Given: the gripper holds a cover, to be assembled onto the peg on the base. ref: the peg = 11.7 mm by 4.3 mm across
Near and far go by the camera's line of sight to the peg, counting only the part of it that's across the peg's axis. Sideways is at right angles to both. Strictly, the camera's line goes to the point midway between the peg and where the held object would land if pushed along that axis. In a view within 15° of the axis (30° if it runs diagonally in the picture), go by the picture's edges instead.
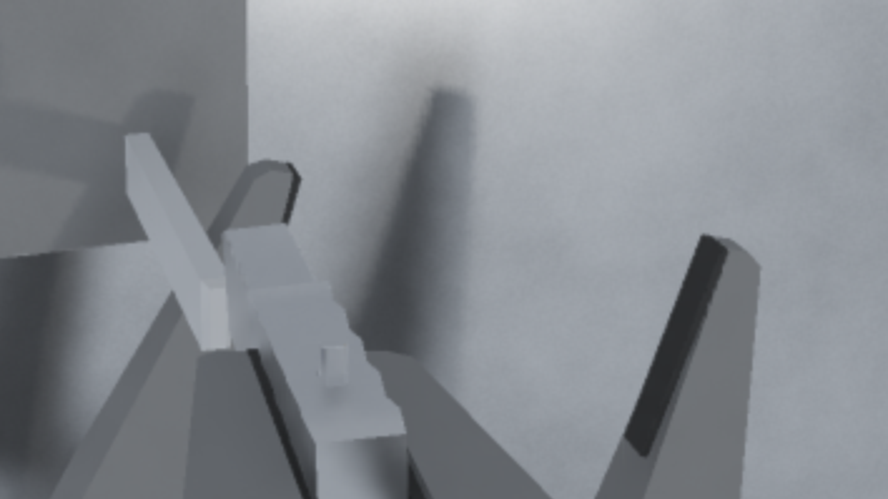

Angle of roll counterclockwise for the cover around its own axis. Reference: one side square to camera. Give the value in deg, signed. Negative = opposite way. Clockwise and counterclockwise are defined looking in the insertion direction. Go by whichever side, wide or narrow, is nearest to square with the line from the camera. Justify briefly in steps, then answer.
Across its leading end, its midline runs from (225,283) to (289,275)
Square to the camera, that would run from (227,291) to (287,266)
So it's rolled about 18° clockwise
So: -18

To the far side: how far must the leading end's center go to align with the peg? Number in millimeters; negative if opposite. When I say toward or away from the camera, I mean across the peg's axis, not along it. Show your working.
Leading end at (257,279), peg at (217,317)
Gap along the axis ≈ 10.7 mm
Pushed straight on, it lands at (233,240)
Its miss has a component of 61.4 px to the near side
Scale that way ≈ 6.13 px/mm
Offset = 61.4 / 6.13 = 10.0 mm
So: +10.0

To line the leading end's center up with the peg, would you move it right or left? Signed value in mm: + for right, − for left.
-7.3

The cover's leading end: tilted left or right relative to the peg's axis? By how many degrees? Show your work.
Leading end at (257,279)
30 mm back along its center line: (321,420)
If it were straight, that would be at (341,418)
The difference has a component of 18.2 px left
At about 9.21 px/mm, that's 18.2 / 9.21 = 2.0 mm
Its back end leans asin(2.0 / 30) = 4° that way, so its leading end points right
So: 4° right

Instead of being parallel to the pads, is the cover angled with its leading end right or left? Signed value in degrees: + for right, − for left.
0

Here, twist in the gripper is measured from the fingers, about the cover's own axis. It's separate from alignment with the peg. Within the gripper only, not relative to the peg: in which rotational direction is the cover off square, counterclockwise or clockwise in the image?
Counterclockwise

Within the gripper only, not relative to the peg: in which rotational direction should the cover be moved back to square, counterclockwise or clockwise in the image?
Clockwise
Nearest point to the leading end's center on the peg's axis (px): (240,360)
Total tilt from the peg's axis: 4°
